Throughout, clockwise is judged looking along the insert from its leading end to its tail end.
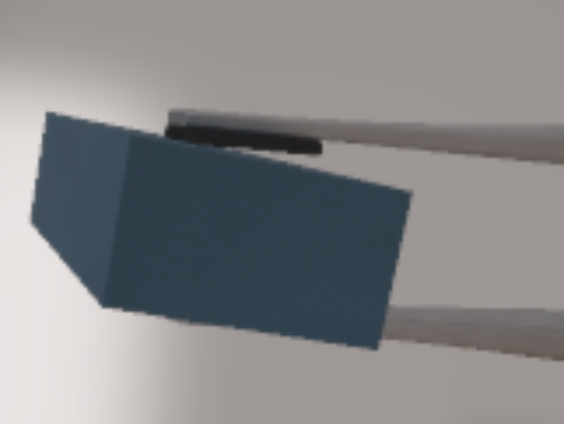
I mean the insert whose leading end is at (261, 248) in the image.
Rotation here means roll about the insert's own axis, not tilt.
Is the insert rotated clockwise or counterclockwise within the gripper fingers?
Clockwise
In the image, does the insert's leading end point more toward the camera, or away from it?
Toward
